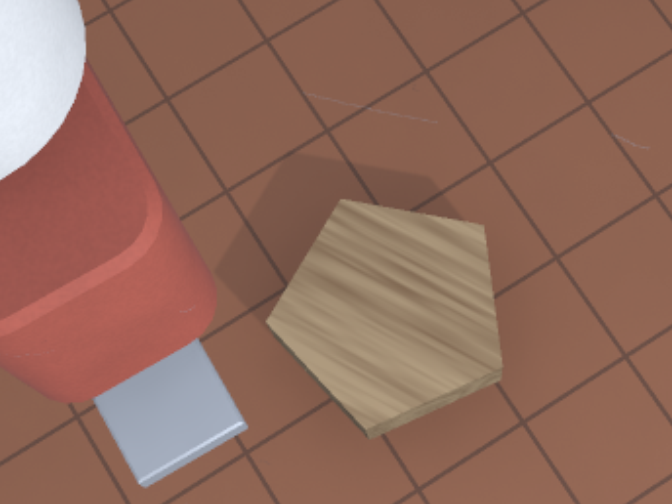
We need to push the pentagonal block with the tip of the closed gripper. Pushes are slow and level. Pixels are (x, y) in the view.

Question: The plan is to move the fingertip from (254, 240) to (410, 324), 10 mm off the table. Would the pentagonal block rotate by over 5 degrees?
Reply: No.
